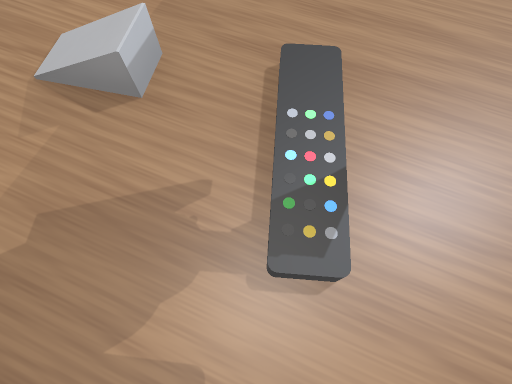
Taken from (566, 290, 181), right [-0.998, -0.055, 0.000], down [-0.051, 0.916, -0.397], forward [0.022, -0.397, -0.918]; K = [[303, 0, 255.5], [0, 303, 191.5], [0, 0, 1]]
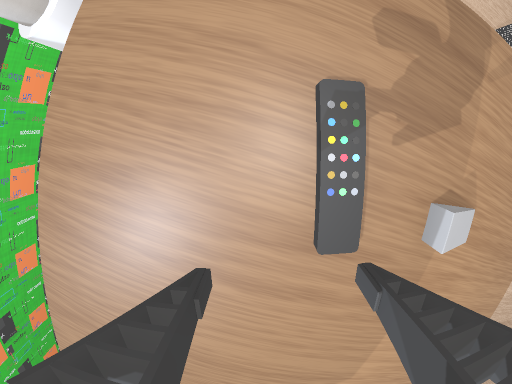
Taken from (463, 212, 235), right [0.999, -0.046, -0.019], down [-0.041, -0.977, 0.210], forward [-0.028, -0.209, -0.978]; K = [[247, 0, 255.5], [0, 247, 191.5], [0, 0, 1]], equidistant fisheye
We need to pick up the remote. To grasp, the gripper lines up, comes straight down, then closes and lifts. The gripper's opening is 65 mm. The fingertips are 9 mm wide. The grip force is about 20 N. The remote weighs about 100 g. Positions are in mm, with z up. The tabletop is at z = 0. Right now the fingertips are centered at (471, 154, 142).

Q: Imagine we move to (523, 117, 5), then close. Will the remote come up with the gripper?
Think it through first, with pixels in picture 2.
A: Open fingertips: (291, 234) and (352, 231)
Their height above the table: 5 mm
Way in: a finger hits the remote at (358, 231).
Answer: No.
